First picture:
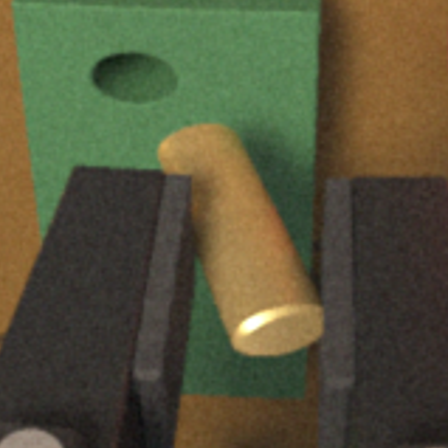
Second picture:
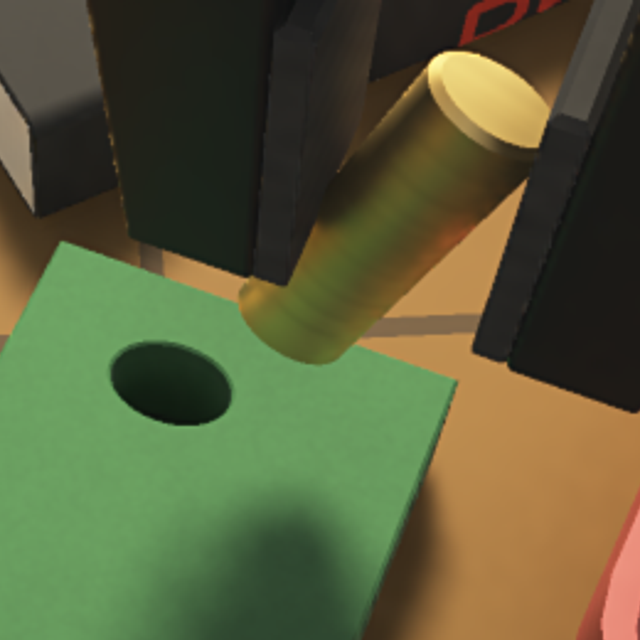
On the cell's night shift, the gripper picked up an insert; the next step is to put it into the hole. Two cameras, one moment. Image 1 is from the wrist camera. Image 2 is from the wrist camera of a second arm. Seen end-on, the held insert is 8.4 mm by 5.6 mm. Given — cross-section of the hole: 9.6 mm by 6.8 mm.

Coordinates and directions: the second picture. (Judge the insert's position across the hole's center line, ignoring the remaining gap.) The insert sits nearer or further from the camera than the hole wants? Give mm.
Nearer, 2 mm.
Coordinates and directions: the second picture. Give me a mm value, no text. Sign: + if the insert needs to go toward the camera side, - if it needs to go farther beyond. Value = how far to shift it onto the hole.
-2
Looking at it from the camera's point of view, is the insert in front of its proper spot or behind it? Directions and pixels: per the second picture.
front
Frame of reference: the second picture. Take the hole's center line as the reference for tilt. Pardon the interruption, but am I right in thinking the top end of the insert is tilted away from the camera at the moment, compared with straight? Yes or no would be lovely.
No
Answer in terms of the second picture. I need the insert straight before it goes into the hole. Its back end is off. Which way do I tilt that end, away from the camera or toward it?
Away from the camera.
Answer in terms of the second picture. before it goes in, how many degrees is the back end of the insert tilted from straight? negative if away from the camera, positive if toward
+6°
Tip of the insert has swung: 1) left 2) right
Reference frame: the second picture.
1
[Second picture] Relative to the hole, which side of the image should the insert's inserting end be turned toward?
Right
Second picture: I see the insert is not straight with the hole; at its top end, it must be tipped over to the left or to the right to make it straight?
It must be tipped to the left.
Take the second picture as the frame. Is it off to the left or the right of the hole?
right
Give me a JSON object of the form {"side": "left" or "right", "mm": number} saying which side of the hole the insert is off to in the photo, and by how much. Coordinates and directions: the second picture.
{"side": "right", "mm": 8}
